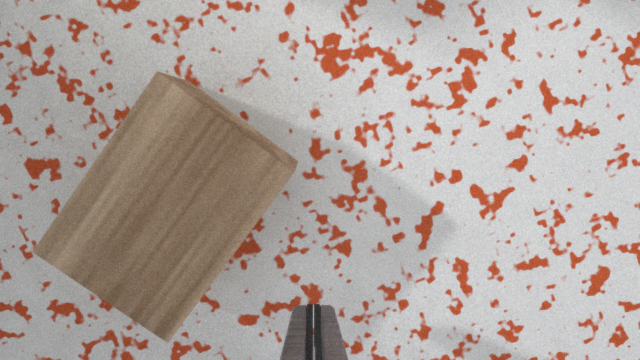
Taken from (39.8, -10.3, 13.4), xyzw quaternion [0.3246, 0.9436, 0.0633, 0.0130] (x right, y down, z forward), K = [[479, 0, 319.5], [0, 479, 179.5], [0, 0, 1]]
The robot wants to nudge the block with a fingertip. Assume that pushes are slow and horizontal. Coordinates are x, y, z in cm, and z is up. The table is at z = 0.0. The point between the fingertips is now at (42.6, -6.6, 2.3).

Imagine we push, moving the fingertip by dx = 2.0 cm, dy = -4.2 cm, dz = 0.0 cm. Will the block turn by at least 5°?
Yes.
